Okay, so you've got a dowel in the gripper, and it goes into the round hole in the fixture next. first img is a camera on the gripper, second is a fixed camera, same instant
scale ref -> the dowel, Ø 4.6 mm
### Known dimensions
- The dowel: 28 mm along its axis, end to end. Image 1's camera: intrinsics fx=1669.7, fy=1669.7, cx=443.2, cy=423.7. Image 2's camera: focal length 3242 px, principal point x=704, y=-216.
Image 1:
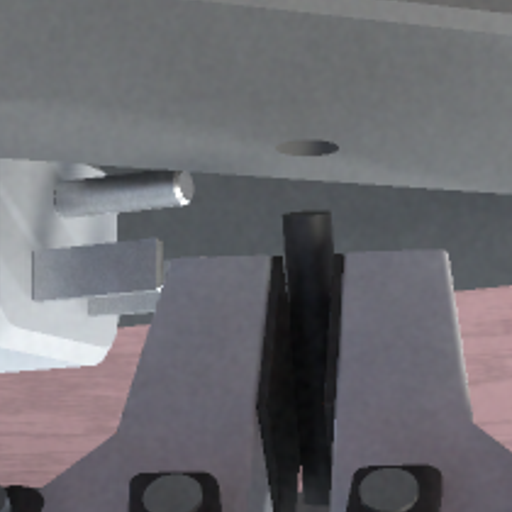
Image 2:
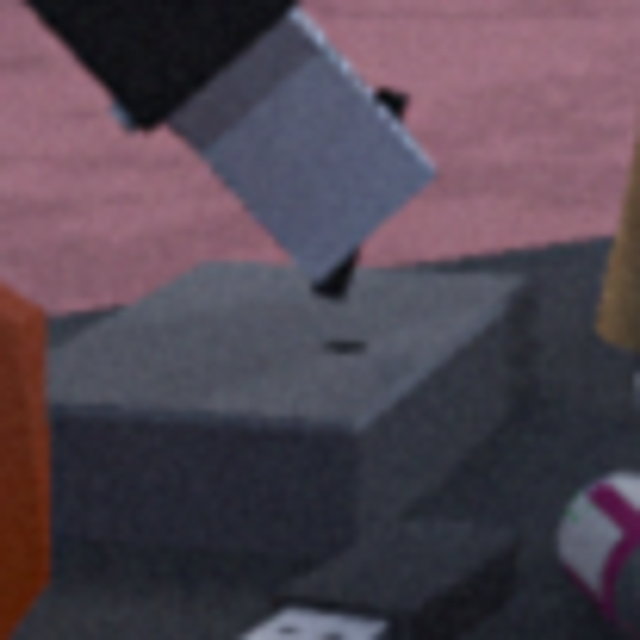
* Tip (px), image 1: x=306, y=213
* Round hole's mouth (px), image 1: x=307, y=148
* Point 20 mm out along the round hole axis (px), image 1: x=311, y=355
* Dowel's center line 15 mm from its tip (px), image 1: x=317, y=370
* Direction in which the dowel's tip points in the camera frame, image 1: [-0.05, -0.97, -0.22]
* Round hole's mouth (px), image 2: x=345, y=347
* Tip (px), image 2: x=327, y=295
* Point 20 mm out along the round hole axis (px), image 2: x=345, y=195
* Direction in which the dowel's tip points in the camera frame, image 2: [-0.31, 0.95, -0.01]
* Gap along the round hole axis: 6.9 mm
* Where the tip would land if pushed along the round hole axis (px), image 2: x=327, y=347
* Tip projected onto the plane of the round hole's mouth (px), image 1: x=305, y=141
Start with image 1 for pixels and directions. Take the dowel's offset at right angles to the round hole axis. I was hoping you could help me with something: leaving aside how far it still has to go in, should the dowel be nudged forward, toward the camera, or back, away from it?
back
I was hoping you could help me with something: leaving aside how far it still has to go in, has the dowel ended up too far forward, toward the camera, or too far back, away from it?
forward
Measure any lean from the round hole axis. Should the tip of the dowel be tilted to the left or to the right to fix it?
The tip should be tilted to the right.
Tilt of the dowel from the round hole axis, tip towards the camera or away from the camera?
Towards
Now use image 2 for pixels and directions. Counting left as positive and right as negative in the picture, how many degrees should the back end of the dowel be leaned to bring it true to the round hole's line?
18°
